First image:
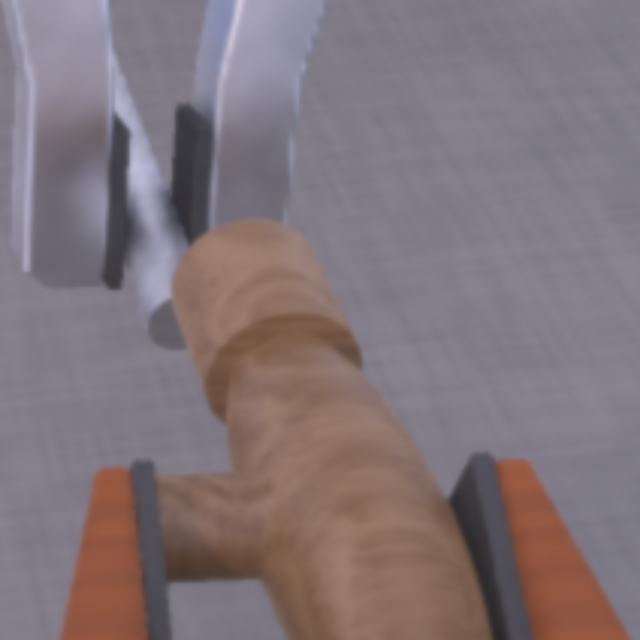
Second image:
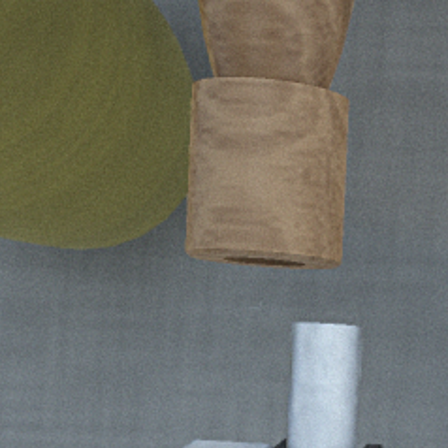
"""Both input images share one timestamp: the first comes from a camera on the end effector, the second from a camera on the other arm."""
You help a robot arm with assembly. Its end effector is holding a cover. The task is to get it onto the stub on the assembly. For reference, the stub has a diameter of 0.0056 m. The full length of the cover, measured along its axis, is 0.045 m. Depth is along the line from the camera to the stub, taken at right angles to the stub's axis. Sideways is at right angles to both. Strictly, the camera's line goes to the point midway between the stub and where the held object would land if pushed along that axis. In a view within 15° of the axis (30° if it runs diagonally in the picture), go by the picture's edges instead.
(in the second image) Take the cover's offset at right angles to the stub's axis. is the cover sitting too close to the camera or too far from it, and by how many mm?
too close to the camera, 5.9 mm

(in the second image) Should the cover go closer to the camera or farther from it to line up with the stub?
Farther

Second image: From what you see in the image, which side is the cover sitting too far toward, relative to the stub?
The left

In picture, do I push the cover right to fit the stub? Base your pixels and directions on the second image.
Yes
